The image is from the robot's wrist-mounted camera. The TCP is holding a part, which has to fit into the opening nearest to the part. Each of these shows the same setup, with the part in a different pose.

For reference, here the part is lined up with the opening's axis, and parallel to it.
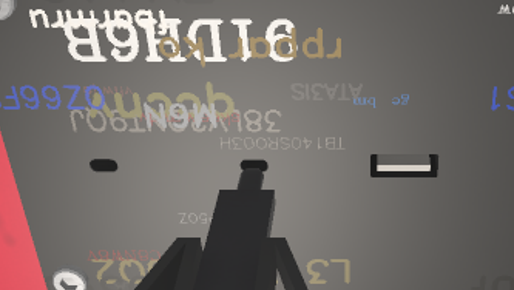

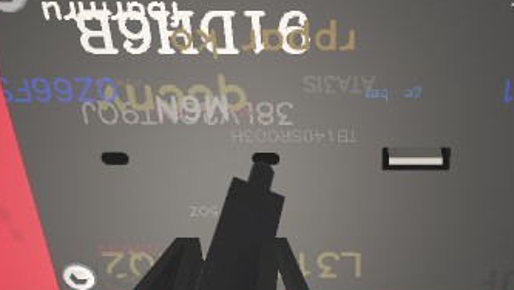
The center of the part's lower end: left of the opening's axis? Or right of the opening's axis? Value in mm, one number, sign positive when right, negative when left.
0.0
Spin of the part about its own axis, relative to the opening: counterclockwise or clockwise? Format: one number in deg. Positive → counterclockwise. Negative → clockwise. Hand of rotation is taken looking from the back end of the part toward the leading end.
-24
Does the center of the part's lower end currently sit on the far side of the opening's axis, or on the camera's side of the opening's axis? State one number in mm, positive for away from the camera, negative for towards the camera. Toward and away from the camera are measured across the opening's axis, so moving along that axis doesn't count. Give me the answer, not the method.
0.0
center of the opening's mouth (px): (265, 158)
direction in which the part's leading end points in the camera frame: [0.05, -0.65, 0.76]

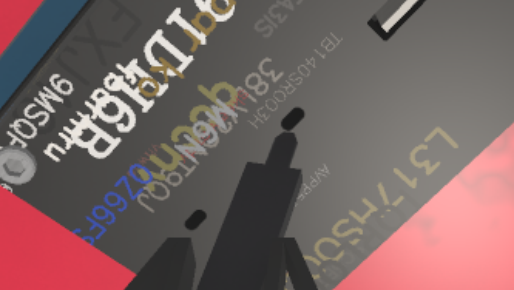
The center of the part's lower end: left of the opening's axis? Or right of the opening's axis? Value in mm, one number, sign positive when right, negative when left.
-1.1
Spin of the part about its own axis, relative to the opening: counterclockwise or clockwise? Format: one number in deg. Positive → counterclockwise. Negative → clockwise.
-45
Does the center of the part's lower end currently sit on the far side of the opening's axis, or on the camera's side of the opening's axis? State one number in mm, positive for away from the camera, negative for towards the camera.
+0.1
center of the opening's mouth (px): (292, 119)
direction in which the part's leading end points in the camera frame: [0.20, -0.80, 0.57]

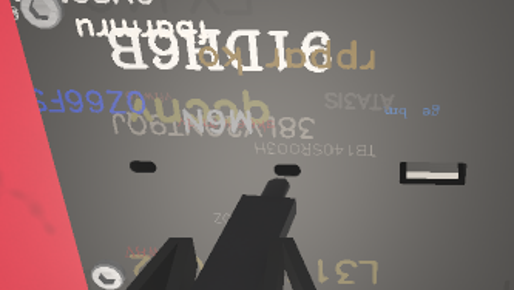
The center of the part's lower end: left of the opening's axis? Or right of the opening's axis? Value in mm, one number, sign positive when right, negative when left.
-0.8
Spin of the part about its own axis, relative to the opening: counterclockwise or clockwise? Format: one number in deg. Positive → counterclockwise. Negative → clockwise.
0
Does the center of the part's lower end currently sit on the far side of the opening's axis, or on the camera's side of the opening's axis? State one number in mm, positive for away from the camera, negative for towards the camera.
-1.2
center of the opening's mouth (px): (287, 170)
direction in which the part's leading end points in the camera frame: [0.12, -0.56, 0.82]

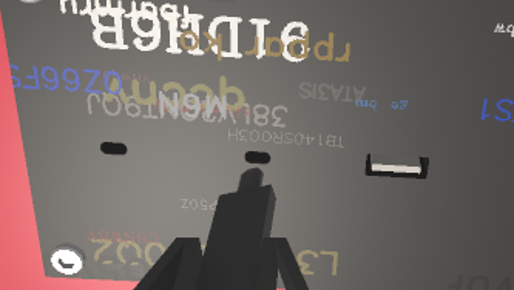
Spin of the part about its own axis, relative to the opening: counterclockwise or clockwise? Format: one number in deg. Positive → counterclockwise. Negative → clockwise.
+18
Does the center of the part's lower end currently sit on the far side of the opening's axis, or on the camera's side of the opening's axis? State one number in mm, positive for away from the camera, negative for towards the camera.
-3.4
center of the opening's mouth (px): (257, 157)
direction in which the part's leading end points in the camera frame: [-0.01, -0.62, 0.79]

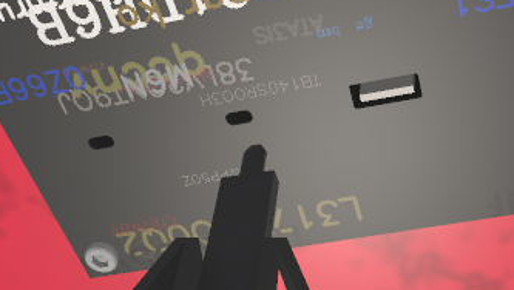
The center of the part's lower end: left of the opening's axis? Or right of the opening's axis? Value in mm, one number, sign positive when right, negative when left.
+4.2
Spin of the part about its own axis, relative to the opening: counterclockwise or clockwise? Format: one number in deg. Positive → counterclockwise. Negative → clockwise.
-1
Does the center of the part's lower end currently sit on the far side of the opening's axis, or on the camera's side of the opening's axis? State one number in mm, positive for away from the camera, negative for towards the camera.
0.0
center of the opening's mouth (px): (239, 117)
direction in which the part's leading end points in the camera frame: [0.02, -0.74, 0.67]

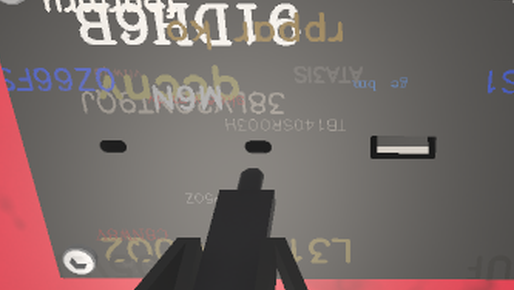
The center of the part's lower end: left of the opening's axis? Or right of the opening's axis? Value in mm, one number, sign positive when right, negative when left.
0.0
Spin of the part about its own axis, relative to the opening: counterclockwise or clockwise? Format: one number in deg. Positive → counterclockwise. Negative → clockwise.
0
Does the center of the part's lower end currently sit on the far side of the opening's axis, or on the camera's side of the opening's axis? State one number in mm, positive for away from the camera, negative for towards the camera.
+0.1
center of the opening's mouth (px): (258, 147)
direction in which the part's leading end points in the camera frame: [-0.01, -0.62, 0.79]

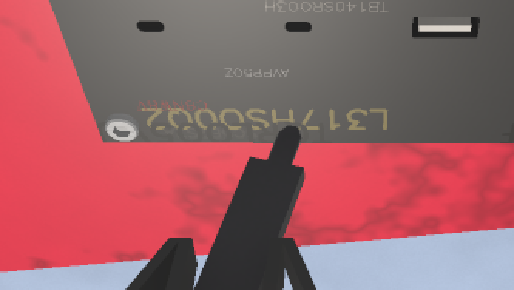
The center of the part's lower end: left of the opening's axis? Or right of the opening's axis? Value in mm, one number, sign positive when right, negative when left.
+0.2
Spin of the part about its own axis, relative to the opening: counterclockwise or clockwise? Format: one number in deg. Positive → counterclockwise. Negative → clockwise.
0
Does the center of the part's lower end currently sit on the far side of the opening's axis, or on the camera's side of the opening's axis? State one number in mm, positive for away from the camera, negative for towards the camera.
+1.9
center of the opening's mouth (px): (298, 27)
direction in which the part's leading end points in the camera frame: [0.23, -0.82, 0.52]
